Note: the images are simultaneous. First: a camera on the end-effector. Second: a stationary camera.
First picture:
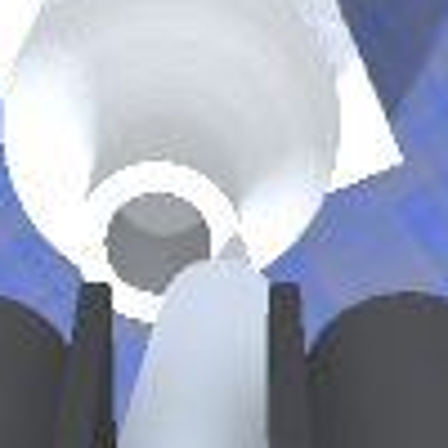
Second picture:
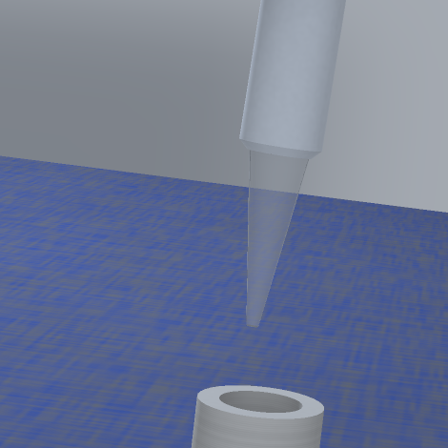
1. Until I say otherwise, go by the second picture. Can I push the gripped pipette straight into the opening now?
Not yet. Swing the gripped pipette's rear end 2° to the left and 3° toward the viewer, pivoting on its tip. Move the gripped pipette 2.0 mm to the right and 7.6 mm away from the viewer. Then guide it straight in.

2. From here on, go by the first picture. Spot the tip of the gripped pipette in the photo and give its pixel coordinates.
(236, 241)

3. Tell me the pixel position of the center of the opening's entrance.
(158, 243)

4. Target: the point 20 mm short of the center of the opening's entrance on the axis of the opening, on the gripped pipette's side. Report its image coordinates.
(149, 312)

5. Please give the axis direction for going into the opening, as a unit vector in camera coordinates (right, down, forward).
[0.00, -0.32, 0.95]

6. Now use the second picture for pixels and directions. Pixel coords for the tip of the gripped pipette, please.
(252, 325)

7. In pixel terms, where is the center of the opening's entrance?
(261, 401)

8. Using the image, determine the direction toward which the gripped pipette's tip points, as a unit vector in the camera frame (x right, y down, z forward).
[-0.16, 0.99, 0.05]

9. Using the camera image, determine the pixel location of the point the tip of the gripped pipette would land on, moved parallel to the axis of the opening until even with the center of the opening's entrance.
(241, 415)

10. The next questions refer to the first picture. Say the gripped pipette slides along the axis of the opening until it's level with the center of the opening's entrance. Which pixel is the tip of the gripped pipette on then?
(236, 208)
